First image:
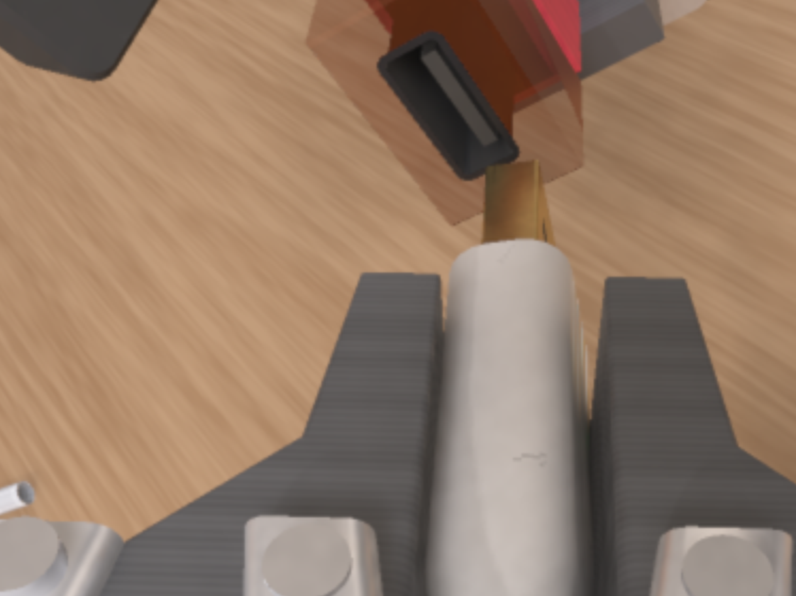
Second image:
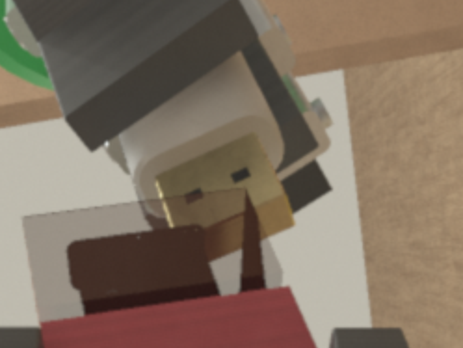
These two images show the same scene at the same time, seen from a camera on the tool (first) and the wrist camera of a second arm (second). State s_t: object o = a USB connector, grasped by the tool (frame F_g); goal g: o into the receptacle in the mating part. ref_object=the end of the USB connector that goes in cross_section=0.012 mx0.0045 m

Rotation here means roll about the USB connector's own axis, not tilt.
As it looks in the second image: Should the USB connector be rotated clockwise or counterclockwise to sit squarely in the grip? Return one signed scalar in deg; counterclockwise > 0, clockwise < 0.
11
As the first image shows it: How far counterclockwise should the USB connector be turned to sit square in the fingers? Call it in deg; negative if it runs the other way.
-11
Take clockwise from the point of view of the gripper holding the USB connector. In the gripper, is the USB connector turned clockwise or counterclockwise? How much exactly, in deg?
counterclockwise, 11 degrees
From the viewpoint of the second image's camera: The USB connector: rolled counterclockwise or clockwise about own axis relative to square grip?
clockwise
